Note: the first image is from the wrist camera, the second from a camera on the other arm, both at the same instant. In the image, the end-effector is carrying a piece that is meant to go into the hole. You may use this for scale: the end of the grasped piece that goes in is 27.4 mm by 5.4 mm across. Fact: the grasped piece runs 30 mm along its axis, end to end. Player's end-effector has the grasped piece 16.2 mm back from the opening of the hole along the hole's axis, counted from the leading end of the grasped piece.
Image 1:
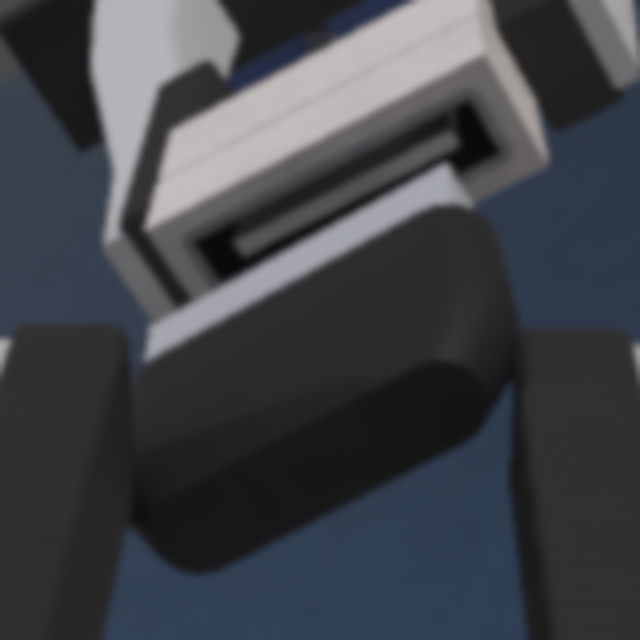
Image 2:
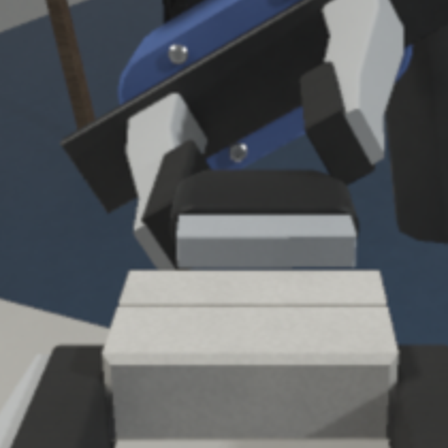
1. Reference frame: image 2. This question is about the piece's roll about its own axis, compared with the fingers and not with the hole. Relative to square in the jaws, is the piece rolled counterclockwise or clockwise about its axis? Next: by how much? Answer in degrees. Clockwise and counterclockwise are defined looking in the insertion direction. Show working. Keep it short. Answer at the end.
Across its leading end, its midline runs from x=177, y=252 to x=355, y=251
Square in the fingers, that would run from x=190, y=293 to x=345, y=209
So it's rolled about 31° counterclockwise
Answer: 31° counterclockwise
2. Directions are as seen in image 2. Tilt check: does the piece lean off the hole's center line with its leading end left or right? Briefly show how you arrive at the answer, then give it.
Leading end at x=266, y=251
20 mm back along its center line: x=262, y=206
If it were straight, that would be at x=268, y=206
The difference has a component of 5.1 px left
At about 5.81 px/mm, that's 5.1 / 5.81 = 0.9 mm
Its tail end leans asin(0.9 / 20) = 3° that way, so its leading end points right
Answer: right
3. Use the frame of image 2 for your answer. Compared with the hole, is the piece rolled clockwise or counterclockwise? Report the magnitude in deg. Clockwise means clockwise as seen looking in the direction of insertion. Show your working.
Across its leading end, its midline runs from x=177, y=252 to x=355, y=251
Matched to the hole, that would run from x=177, y=253 to x=355, y=250
So it's rolled about 1° counterclockwise
Answer: 1° counterclockwise
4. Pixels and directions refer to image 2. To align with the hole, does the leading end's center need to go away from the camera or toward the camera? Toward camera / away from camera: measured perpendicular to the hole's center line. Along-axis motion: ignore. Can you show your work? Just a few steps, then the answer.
Image 2: leading end at x=266, y=251, hole at x=254, y=310
Image 1: leading end at x=313, y=271, hole at x=345, y=198
Let g be the gap along the axis, d the offset away from image 2's camera, and s the offset to the right in image 2
s ≈ 1.4 mm
In image 2 it looks 9.1 mm out along the axis: 0.45 g - 0.89 d + 0.01 s = 9.1
In image 1 it looks 5.9 mm out along the axis: 0.42 g + 0.76 d + 0.51 s = 5.9
Solving: g = 16.1 mm, d = -2.1 mm
Answer: away
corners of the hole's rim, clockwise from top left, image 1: x=191, y=241, x=470, y=96, x=503, y=153, x=226, y=294
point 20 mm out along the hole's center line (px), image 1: x=341, y=304
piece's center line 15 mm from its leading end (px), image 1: x=314, y=360
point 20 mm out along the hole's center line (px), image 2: x=257, y=253
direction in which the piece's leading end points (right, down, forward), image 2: [0.04, 0.42, -0.91]
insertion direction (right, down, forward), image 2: [0.00, 0.42, -0.91]
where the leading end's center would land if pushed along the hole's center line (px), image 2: x=265, y=297
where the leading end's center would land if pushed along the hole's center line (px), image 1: x=319, y=188
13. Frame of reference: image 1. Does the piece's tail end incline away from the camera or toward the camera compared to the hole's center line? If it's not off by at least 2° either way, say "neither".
neither
